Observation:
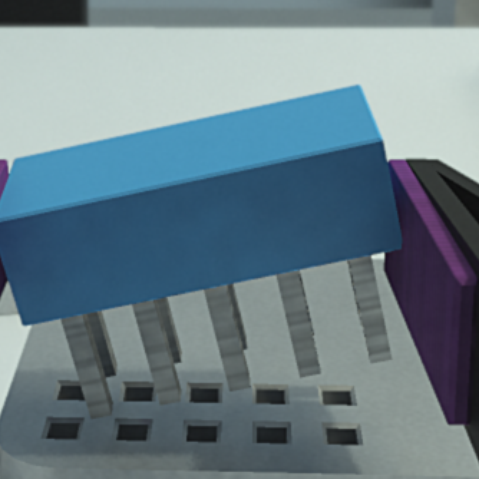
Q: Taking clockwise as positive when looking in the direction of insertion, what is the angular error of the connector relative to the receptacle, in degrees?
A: -2°
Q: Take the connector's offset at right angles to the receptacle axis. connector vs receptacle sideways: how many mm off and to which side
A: 4.1 mm, right
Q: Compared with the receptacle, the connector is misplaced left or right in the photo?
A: Right
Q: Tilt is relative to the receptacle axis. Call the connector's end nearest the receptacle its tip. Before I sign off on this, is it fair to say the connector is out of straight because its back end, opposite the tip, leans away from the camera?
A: No
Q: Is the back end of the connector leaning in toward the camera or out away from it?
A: toward
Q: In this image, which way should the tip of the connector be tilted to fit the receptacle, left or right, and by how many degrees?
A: Left, 13 degrees
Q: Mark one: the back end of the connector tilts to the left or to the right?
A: left
